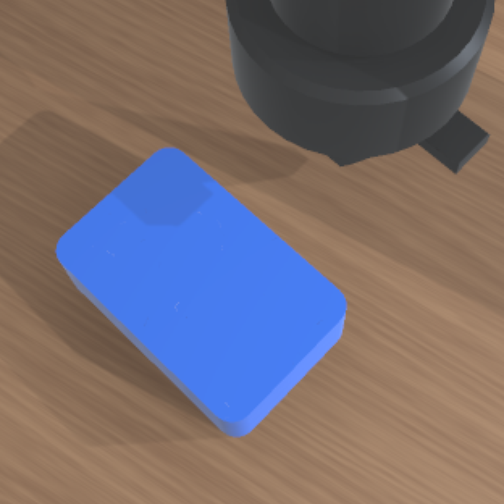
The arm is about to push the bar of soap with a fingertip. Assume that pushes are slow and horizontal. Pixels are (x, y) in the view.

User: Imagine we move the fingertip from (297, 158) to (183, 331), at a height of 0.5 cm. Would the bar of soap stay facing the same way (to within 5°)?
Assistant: Yes.
